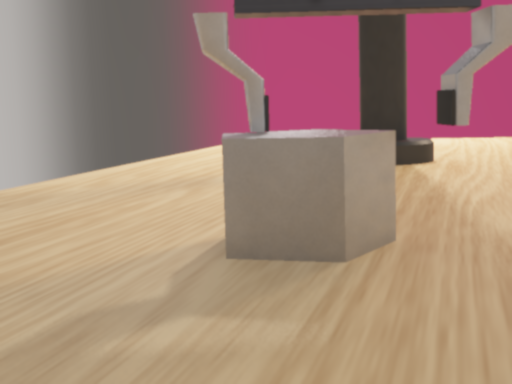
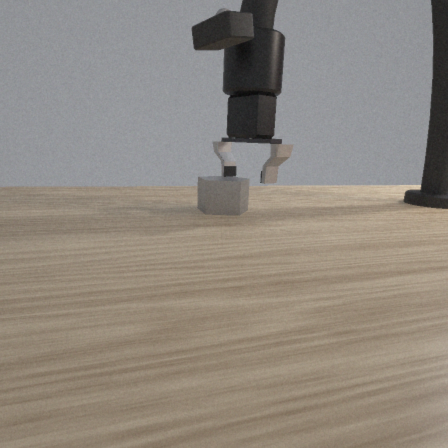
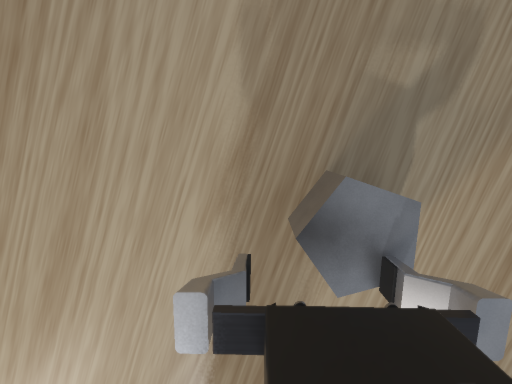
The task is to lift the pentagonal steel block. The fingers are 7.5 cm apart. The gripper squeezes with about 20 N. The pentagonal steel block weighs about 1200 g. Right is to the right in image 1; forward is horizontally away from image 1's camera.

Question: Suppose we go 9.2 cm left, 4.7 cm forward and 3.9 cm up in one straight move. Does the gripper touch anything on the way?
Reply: No.
